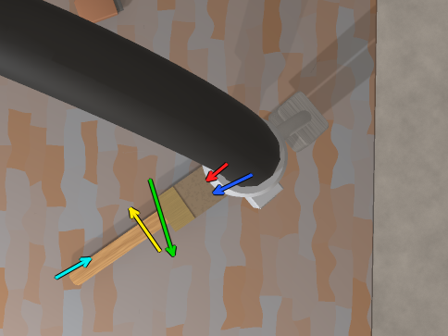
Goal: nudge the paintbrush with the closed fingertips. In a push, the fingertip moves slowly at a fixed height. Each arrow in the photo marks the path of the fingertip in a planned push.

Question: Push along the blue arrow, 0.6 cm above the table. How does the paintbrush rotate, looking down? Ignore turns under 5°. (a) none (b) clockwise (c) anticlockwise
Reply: a
